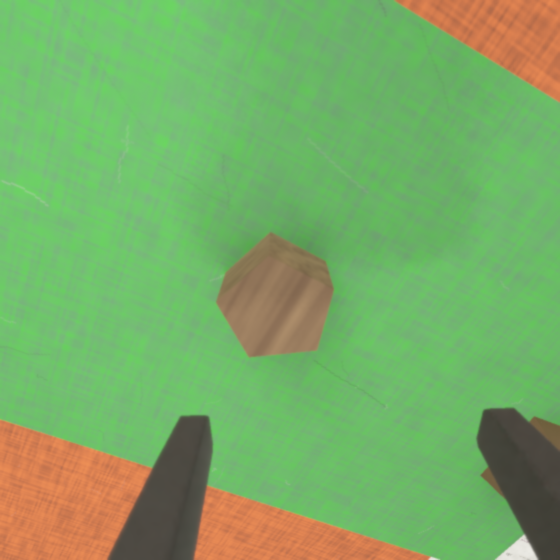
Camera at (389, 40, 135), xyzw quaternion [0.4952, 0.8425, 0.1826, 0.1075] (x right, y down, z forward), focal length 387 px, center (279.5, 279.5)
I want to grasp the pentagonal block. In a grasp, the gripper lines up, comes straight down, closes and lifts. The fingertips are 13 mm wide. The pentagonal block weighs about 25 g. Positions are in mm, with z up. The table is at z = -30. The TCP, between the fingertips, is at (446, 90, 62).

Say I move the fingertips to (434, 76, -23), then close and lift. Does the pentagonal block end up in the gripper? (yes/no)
no
